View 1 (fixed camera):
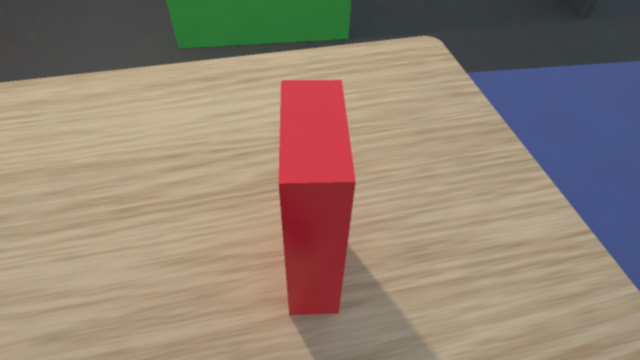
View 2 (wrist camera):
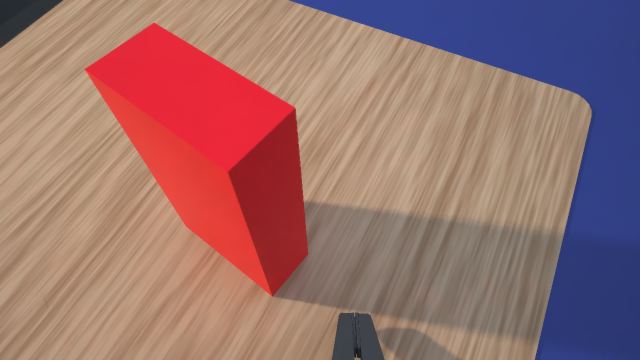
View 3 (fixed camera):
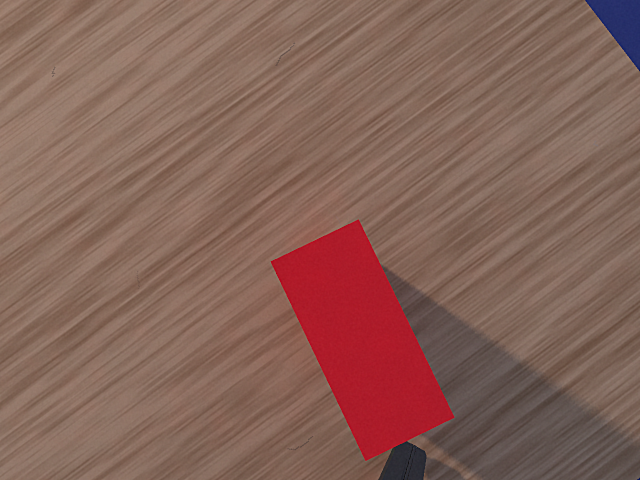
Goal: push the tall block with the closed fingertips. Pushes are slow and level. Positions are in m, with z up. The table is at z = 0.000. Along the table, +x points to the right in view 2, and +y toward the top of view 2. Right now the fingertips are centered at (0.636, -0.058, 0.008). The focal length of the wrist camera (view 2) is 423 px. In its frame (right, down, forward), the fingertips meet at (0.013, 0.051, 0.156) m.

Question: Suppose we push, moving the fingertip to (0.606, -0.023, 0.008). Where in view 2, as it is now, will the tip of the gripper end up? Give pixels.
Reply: (277, 232)

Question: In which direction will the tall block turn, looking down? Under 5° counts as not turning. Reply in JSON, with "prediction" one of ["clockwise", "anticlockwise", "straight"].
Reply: {"prediction": "anticlockwise"}

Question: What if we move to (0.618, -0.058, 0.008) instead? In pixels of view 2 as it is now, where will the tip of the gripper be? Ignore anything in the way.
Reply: (304, 317)

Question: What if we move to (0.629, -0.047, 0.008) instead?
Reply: (335, 288)
